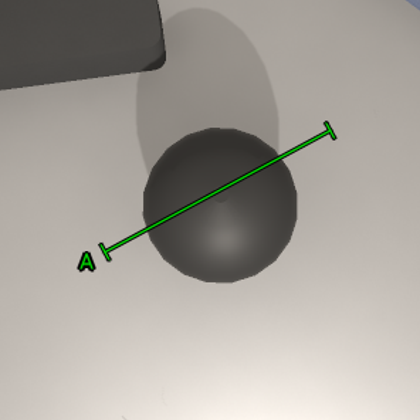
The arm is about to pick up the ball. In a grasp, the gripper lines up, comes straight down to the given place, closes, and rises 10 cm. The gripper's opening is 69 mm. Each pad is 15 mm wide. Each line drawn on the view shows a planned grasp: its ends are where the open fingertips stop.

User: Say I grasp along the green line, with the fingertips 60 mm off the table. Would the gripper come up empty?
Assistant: Yes.
